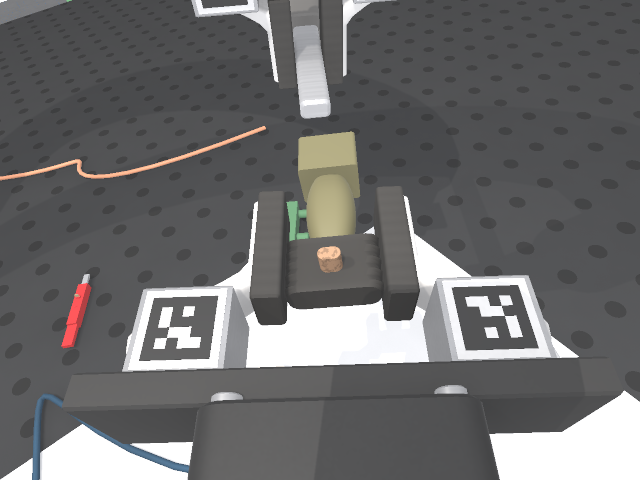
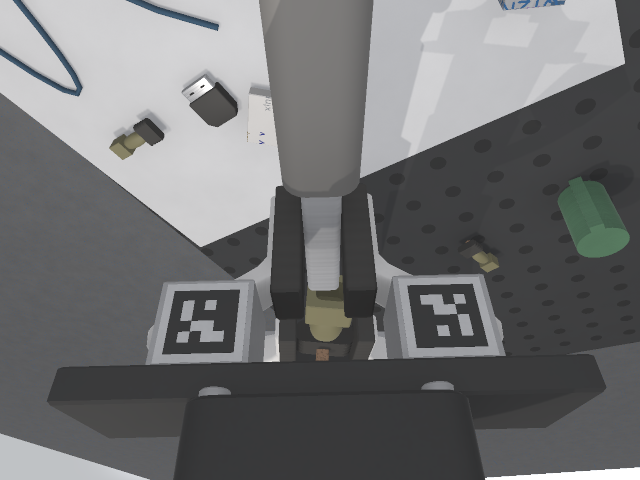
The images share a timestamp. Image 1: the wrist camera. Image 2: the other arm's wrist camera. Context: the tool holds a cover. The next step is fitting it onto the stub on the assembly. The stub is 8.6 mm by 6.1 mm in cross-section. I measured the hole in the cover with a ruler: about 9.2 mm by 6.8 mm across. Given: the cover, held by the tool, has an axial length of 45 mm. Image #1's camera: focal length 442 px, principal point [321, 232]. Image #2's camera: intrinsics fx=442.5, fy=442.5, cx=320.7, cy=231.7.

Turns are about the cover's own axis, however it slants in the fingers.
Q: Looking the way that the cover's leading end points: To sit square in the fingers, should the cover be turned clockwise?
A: yes
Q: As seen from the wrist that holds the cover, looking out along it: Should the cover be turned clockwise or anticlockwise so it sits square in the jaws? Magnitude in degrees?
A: 5.0 deg clockwise
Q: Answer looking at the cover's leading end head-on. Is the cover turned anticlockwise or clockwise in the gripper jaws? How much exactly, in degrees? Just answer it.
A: 5.0 deg clockwise
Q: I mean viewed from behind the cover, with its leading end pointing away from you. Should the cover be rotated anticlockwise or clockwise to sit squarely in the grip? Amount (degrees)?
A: 5.0 deg clockwise
